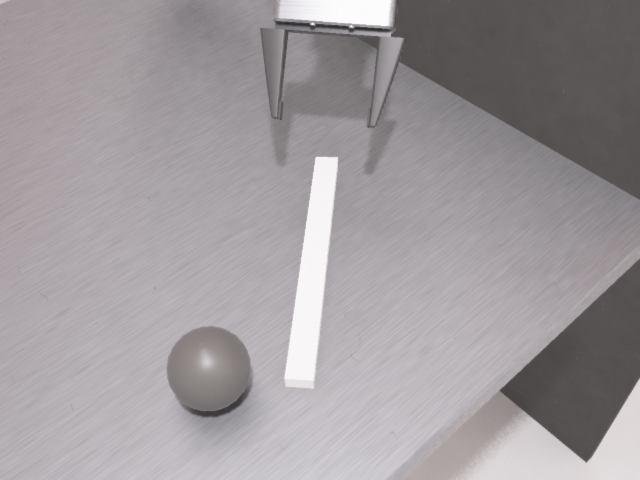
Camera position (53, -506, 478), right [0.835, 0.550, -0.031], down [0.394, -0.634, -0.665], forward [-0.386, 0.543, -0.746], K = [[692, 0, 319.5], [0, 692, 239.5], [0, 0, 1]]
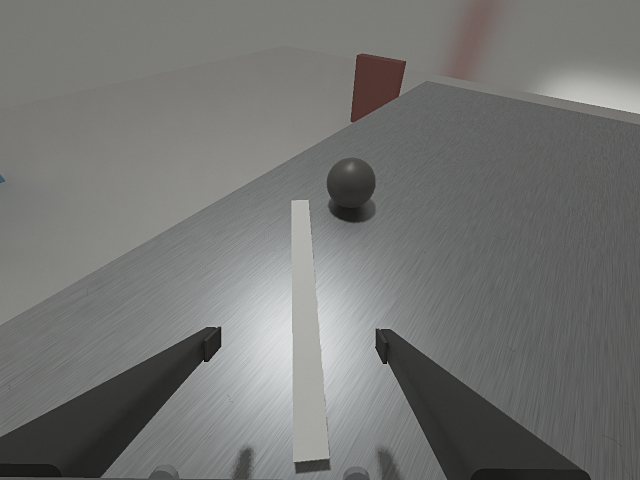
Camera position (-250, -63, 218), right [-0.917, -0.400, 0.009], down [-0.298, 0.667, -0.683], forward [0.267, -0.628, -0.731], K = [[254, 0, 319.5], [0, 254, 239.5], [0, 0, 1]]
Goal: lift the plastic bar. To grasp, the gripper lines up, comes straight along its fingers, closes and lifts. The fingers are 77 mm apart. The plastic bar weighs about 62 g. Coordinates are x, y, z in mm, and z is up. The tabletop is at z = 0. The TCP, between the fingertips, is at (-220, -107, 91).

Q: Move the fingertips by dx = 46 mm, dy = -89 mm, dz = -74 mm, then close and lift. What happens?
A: The fingers miss it, and close on air.
